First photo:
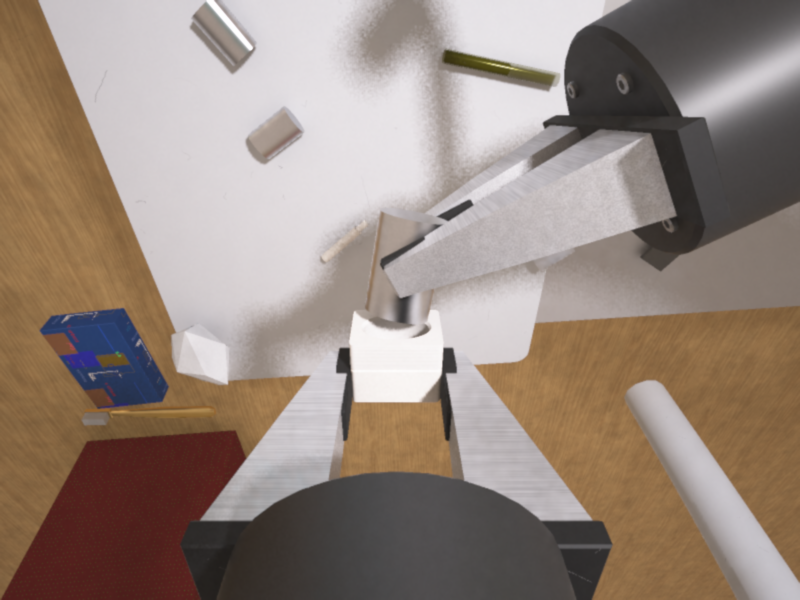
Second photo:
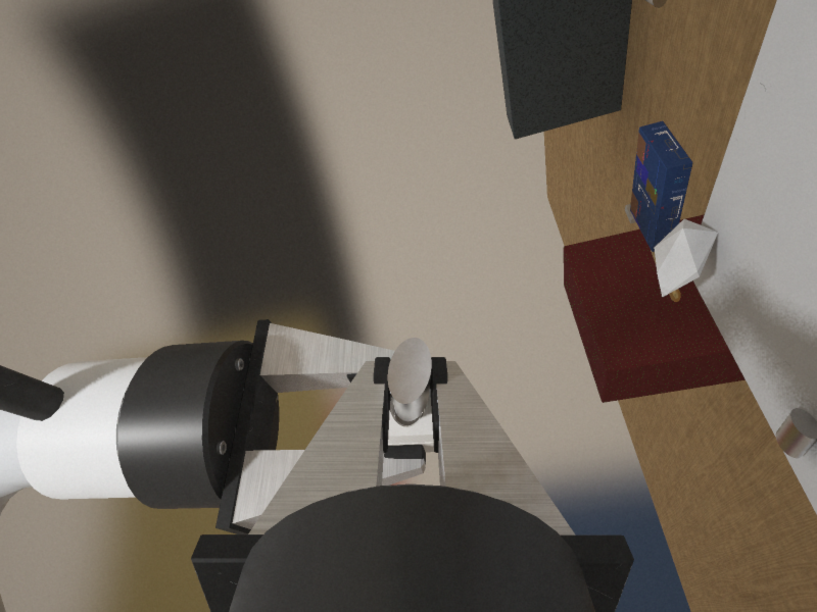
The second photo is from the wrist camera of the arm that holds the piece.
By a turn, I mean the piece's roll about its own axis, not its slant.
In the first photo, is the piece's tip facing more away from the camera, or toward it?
away
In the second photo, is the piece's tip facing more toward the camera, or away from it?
away
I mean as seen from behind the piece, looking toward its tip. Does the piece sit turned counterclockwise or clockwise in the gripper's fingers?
clockwise
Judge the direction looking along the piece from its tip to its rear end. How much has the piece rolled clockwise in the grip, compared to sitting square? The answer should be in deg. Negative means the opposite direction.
-12.2
